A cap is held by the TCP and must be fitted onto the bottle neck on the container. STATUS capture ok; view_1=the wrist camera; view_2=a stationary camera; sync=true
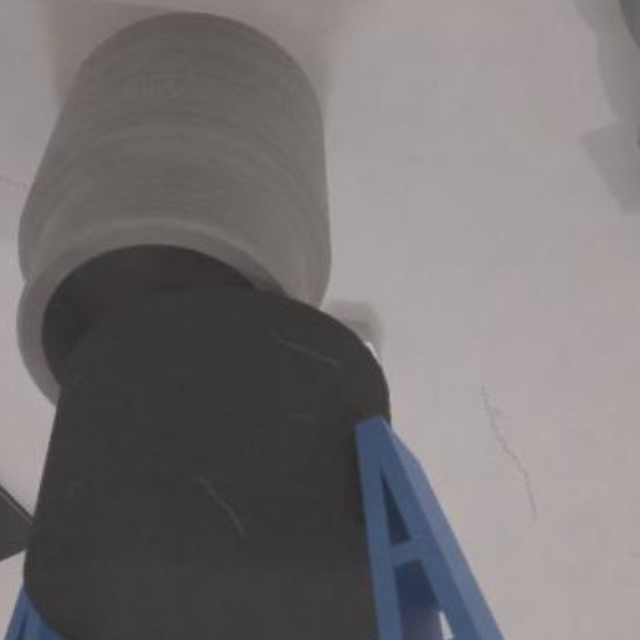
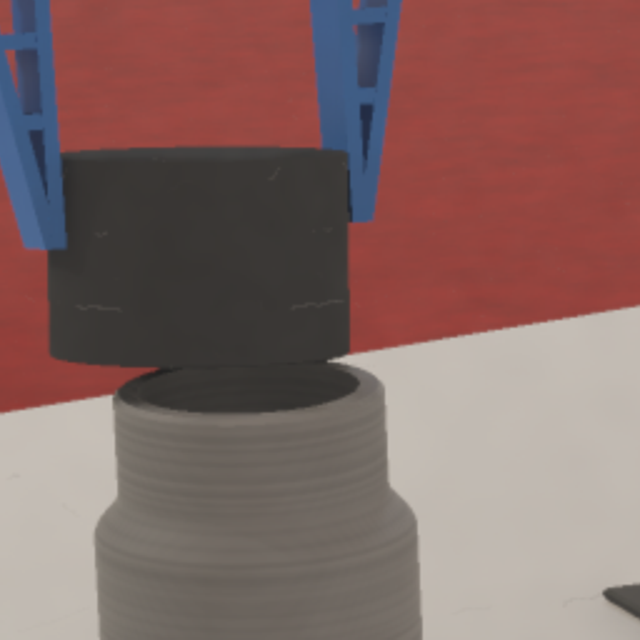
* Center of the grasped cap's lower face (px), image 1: [224, 405]
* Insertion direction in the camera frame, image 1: [0.06, -0.60, 0.80]
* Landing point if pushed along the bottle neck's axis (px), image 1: [225, 391]
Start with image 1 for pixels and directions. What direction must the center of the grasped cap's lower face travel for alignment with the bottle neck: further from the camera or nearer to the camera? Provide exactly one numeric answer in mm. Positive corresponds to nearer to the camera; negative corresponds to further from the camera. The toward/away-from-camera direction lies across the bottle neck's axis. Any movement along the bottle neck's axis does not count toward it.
6.5
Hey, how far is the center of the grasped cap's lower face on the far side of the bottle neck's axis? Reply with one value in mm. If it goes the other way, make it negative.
6.5
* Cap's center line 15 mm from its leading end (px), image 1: [218, 495]
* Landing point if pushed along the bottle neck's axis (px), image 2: [200, 374]
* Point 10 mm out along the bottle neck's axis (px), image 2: [244, 319]
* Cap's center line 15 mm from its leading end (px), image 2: [197, 252]
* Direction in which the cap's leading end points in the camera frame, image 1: [0.06, -0.70, 0.71]
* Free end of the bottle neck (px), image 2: [248, 387]
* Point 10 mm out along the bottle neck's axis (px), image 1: [153, 394]
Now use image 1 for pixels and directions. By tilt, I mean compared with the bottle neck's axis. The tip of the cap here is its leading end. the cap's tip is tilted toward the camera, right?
yes
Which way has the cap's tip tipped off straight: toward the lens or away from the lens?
Toward the lens, by 8°.
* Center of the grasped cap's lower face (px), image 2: [199, 354]
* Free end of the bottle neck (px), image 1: [160, 346]
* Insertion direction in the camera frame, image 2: [0.06, 0.99, 0.12]
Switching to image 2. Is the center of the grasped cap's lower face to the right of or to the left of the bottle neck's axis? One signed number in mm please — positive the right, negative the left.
-6.8
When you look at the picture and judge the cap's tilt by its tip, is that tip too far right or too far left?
The tip is too far left.
